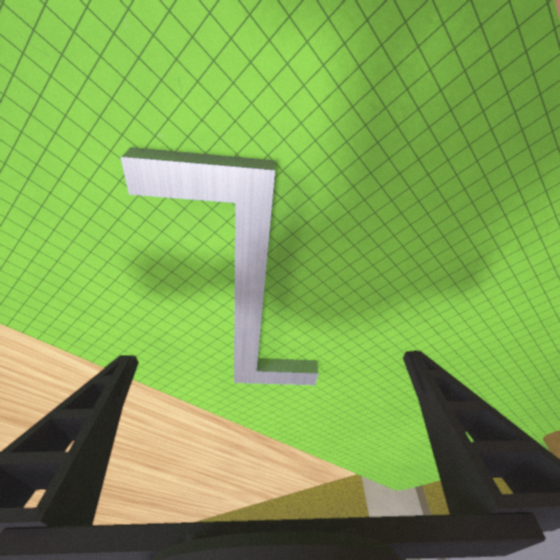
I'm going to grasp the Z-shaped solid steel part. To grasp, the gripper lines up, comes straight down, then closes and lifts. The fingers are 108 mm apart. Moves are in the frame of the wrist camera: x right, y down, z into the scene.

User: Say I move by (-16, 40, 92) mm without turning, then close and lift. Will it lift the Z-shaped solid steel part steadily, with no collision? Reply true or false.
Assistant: false

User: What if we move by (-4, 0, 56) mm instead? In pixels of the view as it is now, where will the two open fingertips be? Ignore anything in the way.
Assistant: (174, 334) and (359, 331)

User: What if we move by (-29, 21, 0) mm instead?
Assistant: (66, 411) and (333, 405)

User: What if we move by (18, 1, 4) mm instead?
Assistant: (186, 358) and (443, 353)

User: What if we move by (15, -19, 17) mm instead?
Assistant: (187, 308) and (420, 305)

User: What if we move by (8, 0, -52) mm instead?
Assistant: (75, 411) and (515, 402)

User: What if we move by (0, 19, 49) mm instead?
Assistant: (177, 371) and (369, 368)

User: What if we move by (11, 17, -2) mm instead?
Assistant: (163, 401) and (432, 396)
